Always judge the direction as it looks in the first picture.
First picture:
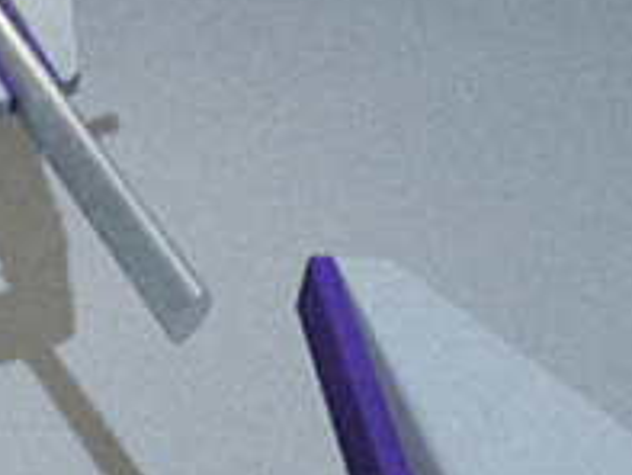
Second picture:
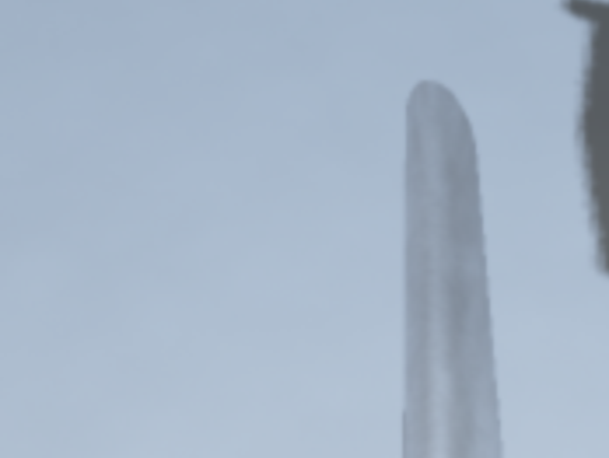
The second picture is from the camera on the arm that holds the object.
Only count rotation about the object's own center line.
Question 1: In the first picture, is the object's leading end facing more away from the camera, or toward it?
toward

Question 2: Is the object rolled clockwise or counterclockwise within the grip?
clockwise
